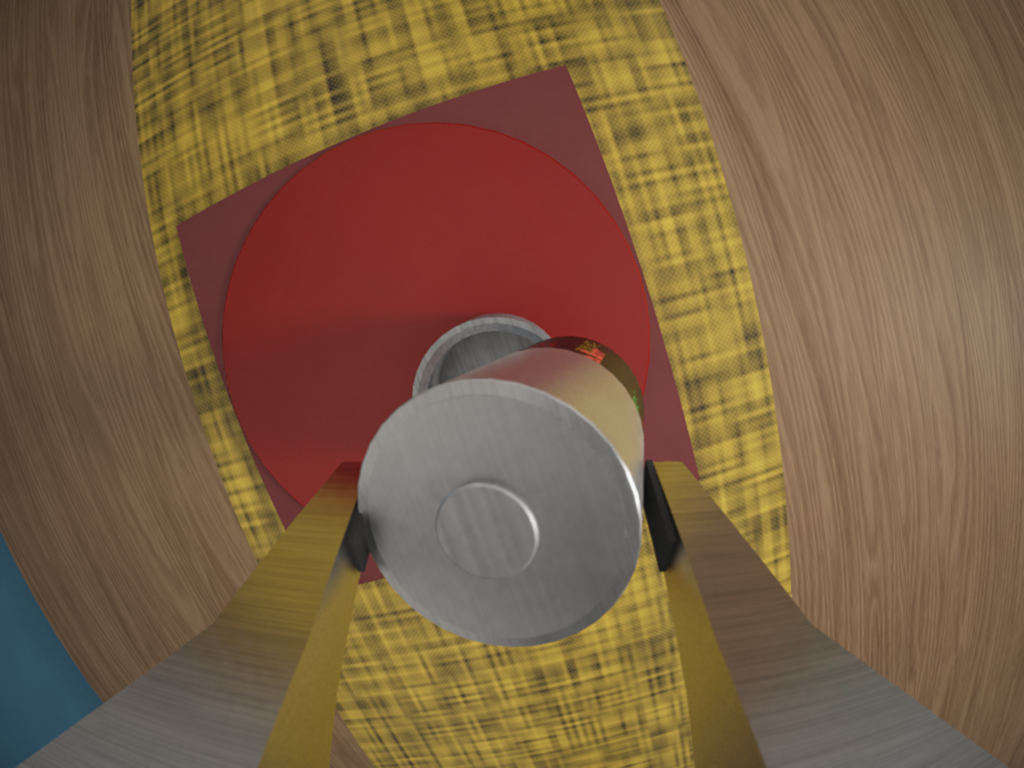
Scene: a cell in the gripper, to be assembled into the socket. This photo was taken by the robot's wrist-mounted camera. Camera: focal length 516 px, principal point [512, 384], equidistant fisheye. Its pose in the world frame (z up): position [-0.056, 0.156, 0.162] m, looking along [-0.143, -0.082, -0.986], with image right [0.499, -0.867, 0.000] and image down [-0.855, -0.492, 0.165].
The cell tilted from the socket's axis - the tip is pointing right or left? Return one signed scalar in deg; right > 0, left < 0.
+14

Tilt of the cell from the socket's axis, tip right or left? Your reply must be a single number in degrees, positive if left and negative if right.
-14

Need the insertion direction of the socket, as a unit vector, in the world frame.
[0.00, 0.00, -1.00]

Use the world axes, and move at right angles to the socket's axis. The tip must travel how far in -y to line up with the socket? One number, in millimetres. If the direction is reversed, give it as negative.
-14

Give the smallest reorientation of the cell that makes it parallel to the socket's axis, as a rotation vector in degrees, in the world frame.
[12, 7, 0]

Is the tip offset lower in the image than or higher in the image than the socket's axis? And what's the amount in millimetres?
1 mm higher

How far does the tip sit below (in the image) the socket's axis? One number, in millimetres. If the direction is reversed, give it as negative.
-1

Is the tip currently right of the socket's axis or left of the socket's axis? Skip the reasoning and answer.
Right

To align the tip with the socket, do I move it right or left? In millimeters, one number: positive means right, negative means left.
-17

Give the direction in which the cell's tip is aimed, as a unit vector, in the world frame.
[0.13, -0.21, -0.97]
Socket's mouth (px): [495, 401]
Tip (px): [568, 410]
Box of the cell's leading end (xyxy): [496, 336, 643, 480]
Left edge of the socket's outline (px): [426, 401]
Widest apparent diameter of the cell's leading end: 148 px
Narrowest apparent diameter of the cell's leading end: 143 px
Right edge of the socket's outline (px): [565, 401]
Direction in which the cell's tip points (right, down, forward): [0.25, -0.16, 0.96]

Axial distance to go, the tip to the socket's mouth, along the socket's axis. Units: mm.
Hard to tell from nearly end-on: probably 3 to 17 mm. A side view would help.
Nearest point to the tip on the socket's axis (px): [493, 413]
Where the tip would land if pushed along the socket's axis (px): [563, 398]
